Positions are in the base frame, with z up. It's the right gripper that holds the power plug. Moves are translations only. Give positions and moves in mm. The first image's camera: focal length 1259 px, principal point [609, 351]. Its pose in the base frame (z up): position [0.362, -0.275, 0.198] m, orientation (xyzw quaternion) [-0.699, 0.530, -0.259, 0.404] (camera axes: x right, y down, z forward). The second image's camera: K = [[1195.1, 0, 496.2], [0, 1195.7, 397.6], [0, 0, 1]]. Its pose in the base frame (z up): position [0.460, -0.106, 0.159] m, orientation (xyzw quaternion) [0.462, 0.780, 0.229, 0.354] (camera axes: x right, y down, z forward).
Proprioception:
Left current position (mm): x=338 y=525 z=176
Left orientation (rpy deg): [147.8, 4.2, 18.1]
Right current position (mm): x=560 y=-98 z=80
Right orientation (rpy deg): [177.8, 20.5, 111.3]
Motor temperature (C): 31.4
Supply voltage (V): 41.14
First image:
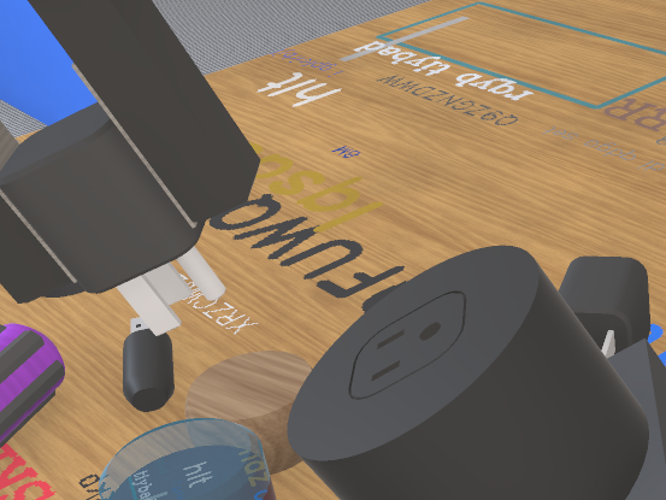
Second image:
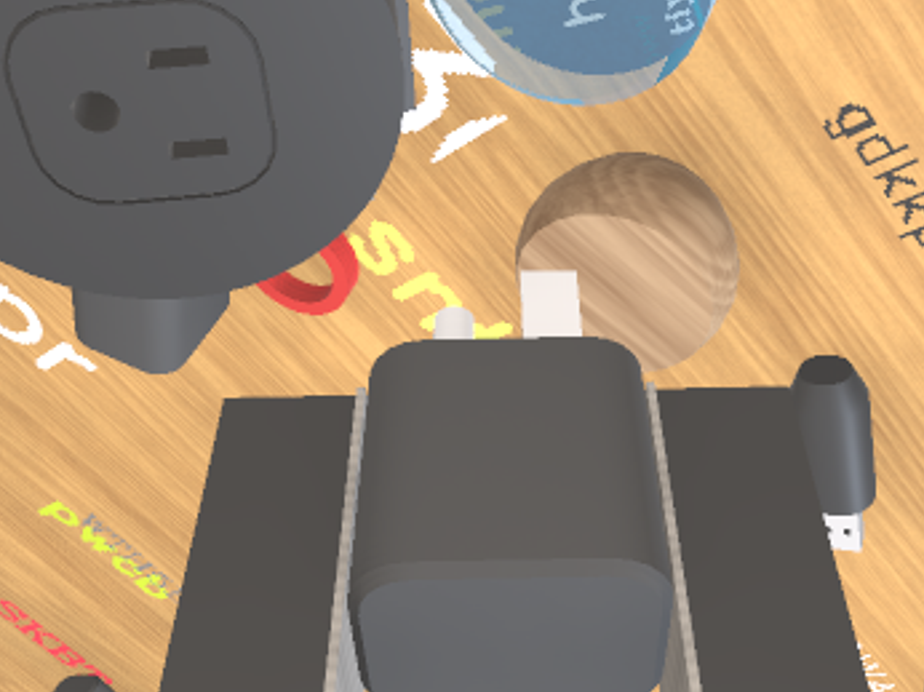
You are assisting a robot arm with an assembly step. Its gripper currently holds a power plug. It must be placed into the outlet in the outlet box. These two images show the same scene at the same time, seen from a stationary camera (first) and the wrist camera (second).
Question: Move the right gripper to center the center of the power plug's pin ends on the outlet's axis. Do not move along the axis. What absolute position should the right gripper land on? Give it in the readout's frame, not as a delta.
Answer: x=558 y=-137 z=98
